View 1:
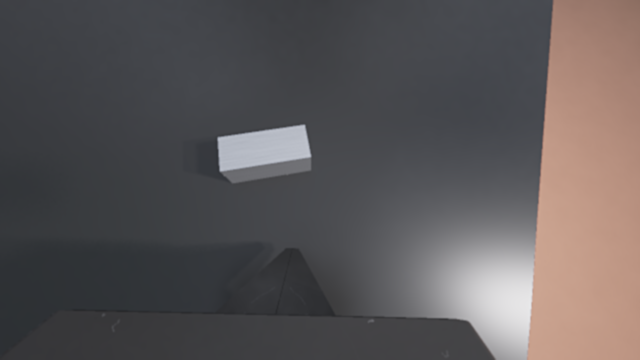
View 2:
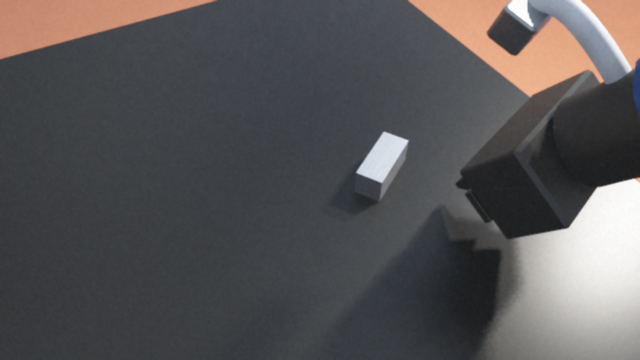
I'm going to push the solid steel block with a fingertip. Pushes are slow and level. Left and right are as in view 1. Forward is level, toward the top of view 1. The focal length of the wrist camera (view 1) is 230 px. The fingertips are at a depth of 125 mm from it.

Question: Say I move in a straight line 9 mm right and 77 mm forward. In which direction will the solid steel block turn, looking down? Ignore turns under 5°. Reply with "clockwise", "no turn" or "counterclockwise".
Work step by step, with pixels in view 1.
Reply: The push goes from (292, 250) to (310, 127).
In view 1, it goes mostly up.
The center of mass is at (267, 155). Projected to the push's height, it's at (266, 151).
The push's line passes right of the center of mass.
Pushing up, right of the center of mass, turns it counterclockwise.
Answer: counterclockwise
